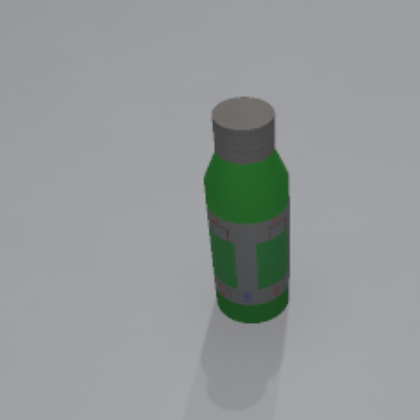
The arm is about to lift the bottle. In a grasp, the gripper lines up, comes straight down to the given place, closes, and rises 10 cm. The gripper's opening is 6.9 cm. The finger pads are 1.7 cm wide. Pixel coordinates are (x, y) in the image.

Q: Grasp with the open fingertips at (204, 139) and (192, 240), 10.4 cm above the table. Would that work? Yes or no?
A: No
